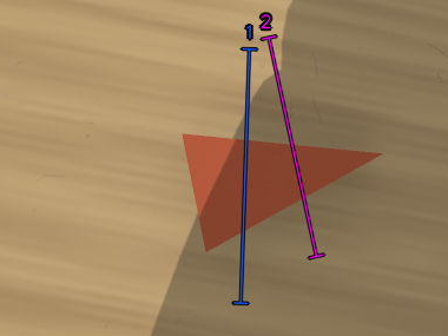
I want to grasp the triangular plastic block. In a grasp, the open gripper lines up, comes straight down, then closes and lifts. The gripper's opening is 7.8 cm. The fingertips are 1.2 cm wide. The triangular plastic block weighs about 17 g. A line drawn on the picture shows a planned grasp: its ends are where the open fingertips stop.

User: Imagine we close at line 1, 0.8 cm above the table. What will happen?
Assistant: It's held firmly, and lifts cleanly.
